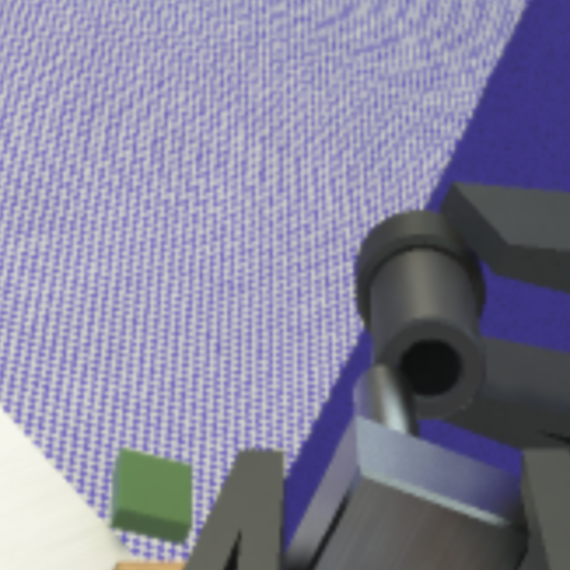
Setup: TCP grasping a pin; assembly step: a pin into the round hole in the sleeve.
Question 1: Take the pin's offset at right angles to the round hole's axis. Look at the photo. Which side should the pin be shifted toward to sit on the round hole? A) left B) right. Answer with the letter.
B
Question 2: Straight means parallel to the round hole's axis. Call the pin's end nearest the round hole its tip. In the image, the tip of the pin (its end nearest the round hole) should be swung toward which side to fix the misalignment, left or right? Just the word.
right
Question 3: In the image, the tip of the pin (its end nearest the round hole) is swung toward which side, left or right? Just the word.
left
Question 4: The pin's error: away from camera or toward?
Away from the camera.
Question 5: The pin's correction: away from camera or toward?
Toward the camera.
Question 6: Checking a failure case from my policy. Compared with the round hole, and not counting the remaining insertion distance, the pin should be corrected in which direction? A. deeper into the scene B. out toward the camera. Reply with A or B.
B
